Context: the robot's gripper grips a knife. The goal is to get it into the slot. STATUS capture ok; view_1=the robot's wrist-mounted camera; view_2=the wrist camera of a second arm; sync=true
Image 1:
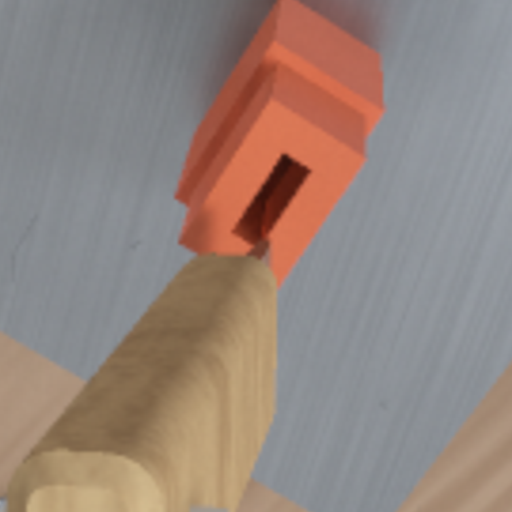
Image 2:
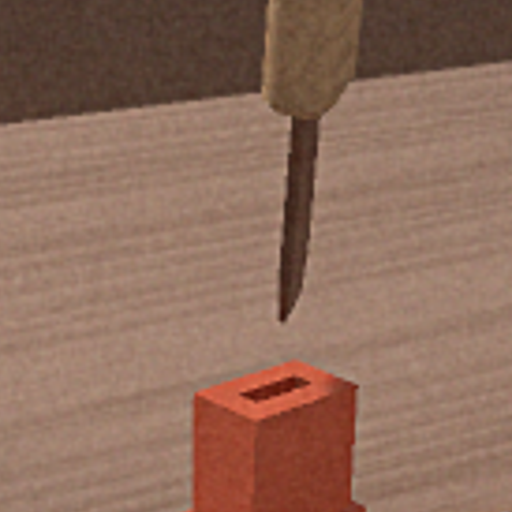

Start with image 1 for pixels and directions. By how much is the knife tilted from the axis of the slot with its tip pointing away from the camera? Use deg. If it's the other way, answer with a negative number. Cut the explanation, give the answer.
7.3
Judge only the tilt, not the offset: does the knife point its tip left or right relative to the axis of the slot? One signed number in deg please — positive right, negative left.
5.1
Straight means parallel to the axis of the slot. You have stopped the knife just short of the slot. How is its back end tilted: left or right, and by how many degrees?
Left, 5.1°
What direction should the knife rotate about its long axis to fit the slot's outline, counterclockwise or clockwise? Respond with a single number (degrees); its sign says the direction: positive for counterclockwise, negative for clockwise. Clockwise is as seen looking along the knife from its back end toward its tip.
-31.7
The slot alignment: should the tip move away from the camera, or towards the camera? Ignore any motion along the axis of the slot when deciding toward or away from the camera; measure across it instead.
Towards
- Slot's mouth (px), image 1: (271, 201)
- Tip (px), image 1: (265, 278)
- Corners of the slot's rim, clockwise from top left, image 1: (283, 152), (312, 170), (259, 249), (230, 232)
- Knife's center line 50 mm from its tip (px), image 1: (212, 371)
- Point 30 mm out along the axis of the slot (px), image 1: (260, 273)
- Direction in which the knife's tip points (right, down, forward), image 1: [0.13, -0.32, 0.94]
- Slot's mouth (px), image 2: (276, 388)
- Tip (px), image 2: (289, 308)
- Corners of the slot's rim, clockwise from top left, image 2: (238, 394), (295, 375), (314, 383), (256, 402)
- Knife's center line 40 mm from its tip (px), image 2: (309, 81)
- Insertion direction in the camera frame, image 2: [-0.03, 0.86, 0.50]
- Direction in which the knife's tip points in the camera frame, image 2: [-0.07, 0.78, 0.63]
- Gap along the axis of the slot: 12.2 mm
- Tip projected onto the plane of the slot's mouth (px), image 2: (286, 374)
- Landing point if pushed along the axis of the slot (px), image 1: (269, 249)
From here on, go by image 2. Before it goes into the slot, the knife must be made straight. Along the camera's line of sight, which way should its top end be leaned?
Away from the camera
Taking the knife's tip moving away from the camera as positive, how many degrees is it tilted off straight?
8.6°
